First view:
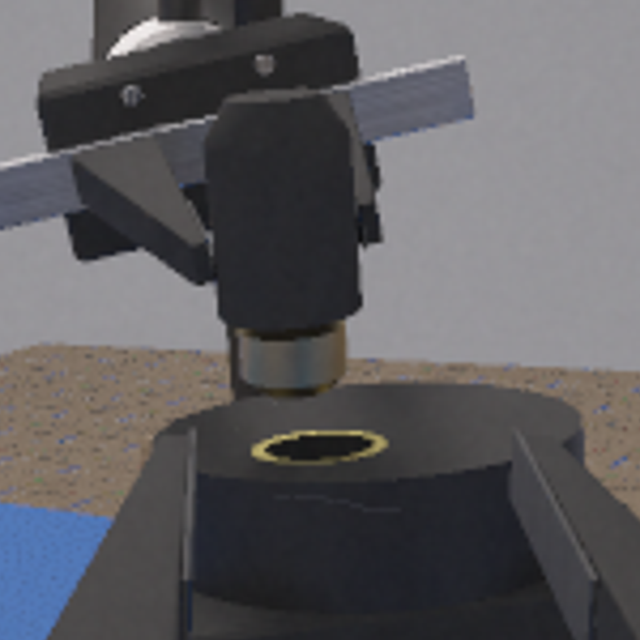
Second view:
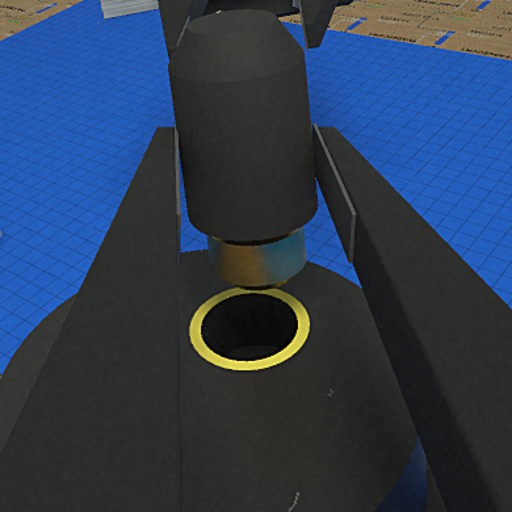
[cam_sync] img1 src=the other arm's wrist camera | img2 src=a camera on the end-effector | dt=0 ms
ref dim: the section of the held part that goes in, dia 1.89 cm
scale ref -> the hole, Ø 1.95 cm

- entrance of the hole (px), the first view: (319, 446)
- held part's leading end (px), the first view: (296, 386)
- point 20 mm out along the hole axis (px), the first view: (311, 335)
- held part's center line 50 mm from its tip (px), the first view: (273, 102)
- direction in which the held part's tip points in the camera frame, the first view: [0.09, 0.97, 0.24]
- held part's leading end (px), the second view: (259, 271)
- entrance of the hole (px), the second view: (249, 325)
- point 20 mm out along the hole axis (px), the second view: (237, 243)
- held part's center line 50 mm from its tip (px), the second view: (232, 28)
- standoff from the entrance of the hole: 11.5 mm
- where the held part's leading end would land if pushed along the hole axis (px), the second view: (265, 318)
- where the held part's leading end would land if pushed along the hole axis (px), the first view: (301, 450)
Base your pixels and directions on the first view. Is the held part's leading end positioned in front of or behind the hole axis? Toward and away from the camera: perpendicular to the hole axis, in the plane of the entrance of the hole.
in front
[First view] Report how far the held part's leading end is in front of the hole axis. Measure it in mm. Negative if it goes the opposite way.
2.0
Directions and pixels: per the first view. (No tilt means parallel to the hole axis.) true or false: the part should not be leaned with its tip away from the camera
true
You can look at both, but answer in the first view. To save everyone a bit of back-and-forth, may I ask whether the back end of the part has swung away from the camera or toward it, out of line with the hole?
Toward
